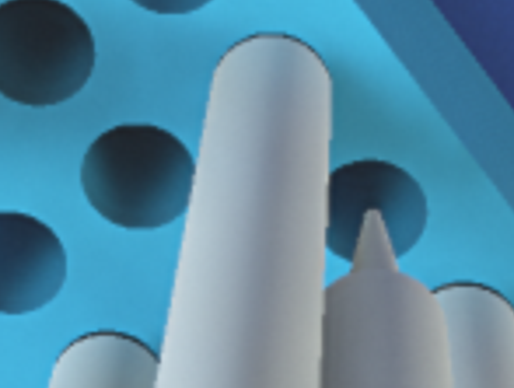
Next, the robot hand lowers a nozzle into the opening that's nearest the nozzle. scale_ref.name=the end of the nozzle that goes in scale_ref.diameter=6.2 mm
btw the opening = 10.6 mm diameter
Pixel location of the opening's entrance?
[369, 212]
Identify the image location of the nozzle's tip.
[373, 216]
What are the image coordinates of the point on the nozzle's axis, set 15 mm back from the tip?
[375, 293]
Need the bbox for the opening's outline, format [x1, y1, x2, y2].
[311, 159, 427, 264]
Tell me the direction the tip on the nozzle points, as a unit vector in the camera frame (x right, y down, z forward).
[0.01, -0.30, 0.96]
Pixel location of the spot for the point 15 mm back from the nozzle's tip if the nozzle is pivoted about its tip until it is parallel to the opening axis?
[373, 298]
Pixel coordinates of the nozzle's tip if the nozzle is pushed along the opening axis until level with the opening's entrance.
[372, 162]
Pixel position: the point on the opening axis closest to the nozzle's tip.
[369, 268]
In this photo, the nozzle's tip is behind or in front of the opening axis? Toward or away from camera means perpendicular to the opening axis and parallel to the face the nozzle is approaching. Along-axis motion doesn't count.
in front
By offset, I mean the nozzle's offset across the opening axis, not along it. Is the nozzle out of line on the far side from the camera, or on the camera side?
On the camera side, 5 mm.
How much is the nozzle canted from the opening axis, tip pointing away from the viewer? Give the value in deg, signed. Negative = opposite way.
+2
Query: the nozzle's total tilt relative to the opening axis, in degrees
2 degrees
